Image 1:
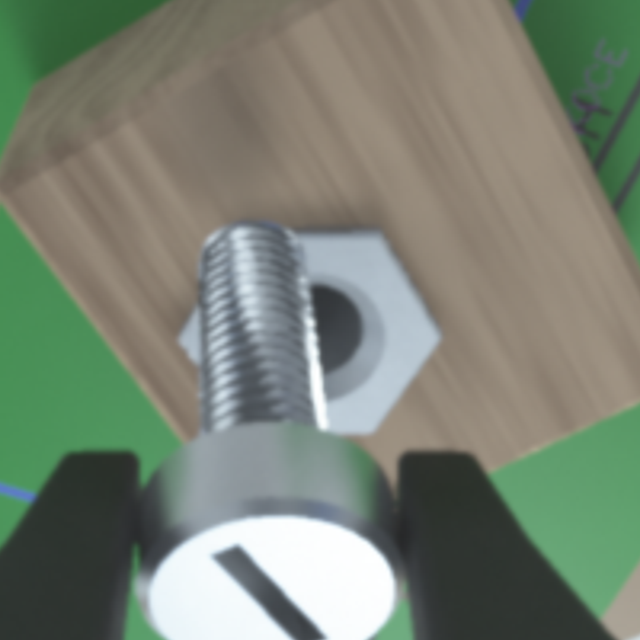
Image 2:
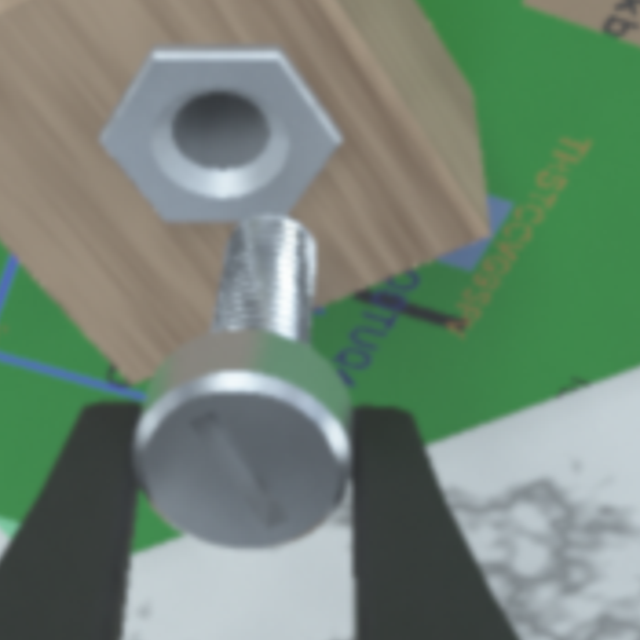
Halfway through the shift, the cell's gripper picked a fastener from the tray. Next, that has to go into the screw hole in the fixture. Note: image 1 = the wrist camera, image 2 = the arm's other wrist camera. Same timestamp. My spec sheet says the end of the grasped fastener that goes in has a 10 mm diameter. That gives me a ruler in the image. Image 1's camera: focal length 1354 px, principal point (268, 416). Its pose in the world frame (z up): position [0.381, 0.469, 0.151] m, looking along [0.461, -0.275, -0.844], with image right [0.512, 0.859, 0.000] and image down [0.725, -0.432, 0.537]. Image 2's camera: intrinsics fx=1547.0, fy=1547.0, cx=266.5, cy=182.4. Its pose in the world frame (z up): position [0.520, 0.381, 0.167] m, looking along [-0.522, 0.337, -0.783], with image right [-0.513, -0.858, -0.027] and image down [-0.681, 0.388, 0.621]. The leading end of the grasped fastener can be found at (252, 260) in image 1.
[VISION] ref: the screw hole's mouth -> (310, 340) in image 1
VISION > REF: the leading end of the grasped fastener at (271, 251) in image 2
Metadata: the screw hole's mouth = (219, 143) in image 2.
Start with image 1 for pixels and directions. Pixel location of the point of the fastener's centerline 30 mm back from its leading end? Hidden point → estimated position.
(266, 505)
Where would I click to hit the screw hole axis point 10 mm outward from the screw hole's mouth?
(313, 393)
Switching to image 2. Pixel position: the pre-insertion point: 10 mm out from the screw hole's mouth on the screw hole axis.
(214, 202)
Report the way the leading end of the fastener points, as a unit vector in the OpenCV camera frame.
[0.07, -0.45, 0.89]
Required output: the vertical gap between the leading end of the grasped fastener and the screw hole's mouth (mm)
4.8 mm
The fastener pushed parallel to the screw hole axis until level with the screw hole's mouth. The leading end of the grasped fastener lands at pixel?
(272, 223)
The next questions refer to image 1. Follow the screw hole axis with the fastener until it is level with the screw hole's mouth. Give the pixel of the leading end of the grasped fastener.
(252, 237)
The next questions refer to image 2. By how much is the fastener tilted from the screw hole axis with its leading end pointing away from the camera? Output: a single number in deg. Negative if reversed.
11
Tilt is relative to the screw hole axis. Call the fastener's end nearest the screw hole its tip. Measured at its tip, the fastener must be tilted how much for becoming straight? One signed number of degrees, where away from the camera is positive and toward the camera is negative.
-11°
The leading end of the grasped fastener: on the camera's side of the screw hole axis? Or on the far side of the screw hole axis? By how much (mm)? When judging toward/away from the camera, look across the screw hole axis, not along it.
far side, 10.7 mm
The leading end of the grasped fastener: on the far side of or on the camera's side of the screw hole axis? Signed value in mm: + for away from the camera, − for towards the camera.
10.7
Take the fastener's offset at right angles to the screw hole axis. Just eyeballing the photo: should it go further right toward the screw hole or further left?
It should go further left.
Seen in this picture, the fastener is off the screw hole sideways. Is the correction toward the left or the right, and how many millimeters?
Toward the left, 6.2 mm
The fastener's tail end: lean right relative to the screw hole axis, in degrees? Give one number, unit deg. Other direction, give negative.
-3
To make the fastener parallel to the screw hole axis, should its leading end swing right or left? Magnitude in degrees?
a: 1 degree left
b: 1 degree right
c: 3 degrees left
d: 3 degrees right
c
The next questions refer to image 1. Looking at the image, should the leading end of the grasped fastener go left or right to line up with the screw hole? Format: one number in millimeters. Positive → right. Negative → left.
5.4
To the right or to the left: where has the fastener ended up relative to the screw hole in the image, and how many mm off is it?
To the left, 5.4 mm
